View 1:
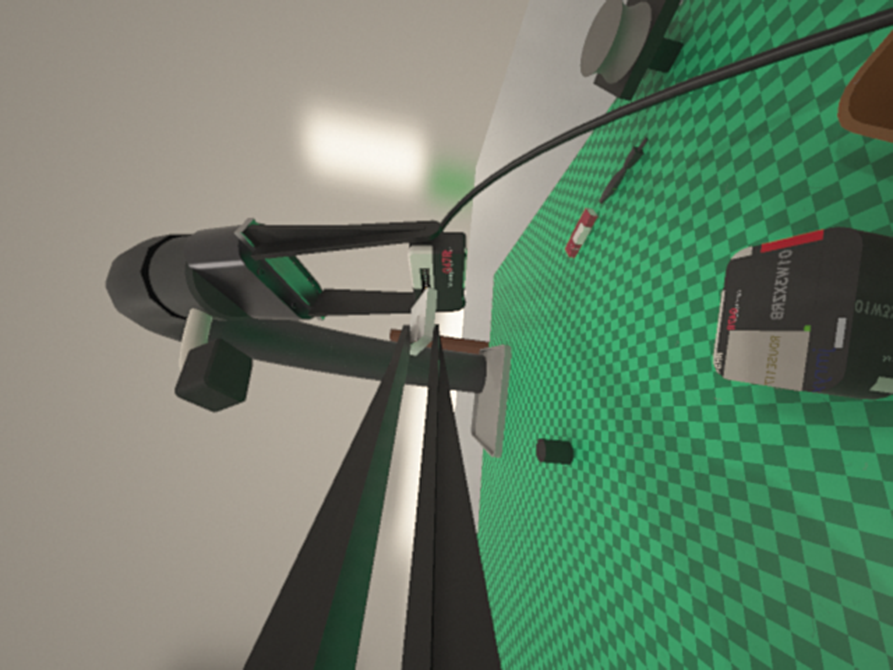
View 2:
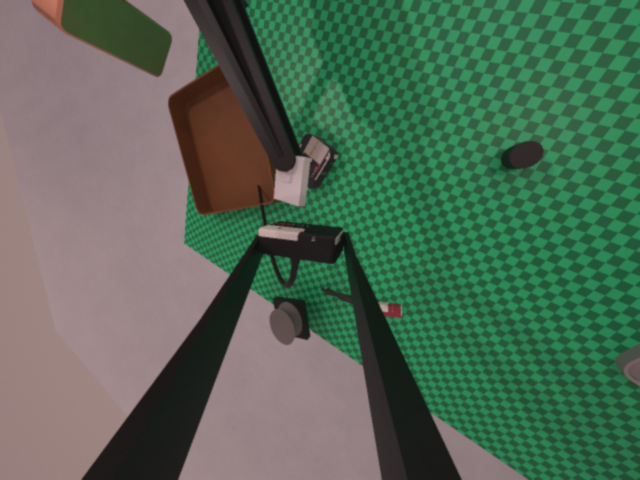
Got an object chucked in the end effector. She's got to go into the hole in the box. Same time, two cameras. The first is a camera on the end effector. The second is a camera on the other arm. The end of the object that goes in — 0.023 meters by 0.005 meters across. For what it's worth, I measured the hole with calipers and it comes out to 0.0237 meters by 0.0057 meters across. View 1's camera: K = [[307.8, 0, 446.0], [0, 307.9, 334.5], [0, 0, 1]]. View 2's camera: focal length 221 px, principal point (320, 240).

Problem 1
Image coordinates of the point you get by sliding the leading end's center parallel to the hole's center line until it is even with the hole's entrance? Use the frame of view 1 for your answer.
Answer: (425, 276)
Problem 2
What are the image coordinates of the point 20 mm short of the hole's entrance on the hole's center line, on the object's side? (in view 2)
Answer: (296, 196)
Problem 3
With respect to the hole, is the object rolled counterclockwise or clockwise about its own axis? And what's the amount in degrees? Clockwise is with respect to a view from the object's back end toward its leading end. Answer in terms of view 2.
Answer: 26° clockwise
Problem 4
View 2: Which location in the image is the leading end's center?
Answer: (288, 202)
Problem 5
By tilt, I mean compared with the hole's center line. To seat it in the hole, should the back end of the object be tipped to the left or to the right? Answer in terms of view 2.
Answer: left
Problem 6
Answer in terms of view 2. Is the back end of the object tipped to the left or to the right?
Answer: right
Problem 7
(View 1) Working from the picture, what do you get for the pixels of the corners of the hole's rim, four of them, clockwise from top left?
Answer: (419, 267), (429, 267), (431, 296), (422, 296)
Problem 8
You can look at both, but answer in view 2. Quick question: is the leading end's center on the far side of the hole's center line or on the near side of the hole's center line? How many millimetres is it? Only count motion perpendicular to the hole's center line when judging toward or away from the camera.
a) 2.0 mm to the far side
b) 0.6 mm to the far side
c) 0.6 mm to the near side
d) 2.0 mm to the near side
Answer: a
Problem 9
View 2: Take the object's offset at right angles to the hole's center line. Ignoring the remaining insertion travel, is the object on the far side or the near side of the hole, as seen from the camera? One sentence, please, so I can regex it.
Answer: It is on the far side.
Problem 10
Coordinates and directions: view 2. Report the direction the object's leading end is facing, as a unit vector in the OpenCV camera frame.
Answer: [-0.14, 0.94, 0.31]
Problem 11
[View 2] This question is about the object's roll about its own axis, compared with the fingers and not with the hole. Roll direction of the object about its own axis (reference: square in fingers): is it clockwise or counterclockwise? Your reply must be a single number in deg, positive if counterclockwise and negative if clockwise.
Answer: -26
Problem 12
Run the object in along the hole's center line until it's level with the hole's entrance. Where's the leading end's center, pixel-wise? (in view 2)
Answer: (288, 228)
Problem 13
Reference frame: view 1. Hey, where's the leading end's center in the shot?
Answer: (423, 299)
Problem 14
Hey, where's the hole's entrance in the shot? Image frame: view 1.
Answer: (425, 282)
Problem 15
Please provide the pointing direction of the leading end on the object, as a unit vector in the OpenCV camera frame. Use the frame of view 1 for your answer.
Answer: [0.04, -0.89, 0.45]
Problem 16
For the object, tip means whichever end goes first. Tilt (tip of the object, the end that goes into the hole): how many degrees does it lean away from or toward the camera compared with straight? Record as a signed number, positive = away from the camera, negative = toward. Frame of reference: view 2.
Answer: 4°
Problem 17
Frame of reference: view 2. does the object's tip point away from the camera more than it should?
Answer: yes
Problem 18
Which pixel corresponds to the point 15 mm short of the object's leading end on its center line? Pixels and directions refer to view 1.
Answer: (421, 324)
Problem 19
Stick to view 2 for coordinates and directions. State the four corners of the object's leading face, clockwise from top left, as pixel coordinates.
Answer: (273, 198), (280, 198), (304, 206), (298, 206)
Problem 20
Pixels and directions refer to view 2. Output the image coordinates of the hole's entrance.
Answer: (295, 229)
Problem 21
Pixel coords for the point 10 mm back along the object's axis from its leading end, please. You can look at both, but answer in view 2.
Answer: (290, 185)
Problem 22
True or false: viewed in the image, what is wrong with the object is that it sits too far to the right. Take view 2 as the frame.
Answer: False
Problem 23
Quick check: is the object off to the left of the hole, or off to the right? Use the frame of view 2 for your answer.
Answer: It's off to the left.
